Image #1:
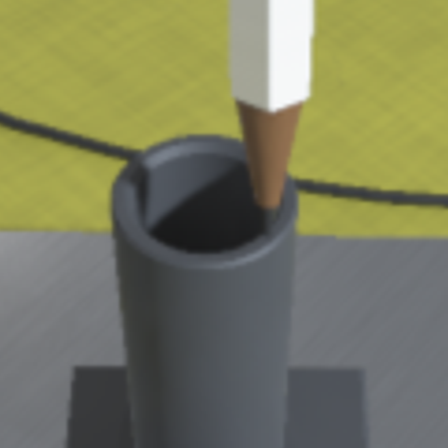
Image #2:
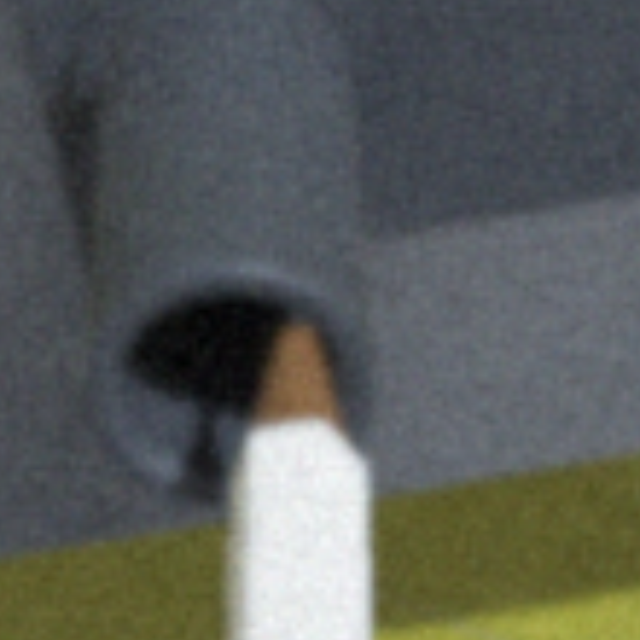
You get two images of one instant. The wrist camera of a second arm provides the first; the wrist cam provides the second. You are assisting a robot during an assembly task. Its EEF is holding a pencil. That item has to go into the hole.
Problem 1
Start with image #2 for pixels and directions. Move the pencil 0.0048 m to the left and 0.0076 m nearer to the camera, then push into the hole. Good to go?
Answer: No. That move goes the wrong way. Shift the pencil 0.0048 m to the left and 0.0076 m further from the camera. Then slide it straight in.
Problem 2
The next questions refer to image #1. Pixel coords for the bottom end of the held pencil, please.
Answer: (267, 234)
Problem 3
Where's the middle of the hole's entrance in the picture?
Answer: (204, 196)
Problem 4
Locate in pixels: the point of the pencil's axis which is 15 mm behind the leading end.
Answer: (268, 120)
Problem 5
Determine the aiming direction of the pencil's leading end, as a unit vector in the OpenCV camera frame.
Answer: [-0.03, 0.59, 0.80]
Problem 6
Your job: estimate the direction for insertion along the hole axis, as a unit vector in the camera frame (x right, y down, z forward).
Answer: [-0.05, 0.57, 0.82]
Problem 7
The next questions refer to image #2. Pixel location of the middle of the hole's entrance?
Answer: (229, 392)
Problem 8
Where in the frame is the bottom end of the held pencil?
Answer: (296, 302)
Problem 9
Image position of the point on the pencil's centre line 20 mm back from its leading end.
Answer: (297, 480)
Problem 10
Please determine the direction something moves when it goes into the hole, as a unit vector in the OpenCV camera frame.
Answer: [-0.04, -0.51, 0.86]
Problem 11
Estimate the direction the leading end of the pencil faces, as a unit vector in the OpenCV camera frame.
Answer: [-0.01, -0.53, 0.85]
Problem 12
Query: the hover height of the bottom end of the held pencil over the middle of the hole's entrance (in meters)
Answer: 0.0006
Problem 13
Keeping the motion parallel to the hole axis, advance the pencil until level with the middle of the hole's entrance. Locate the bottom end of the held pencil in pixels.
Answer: (296, 297)
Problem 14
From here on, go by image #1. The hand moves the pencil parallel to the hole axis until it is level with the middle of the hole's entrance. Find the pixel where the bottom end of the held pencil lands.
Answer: (267, 238)
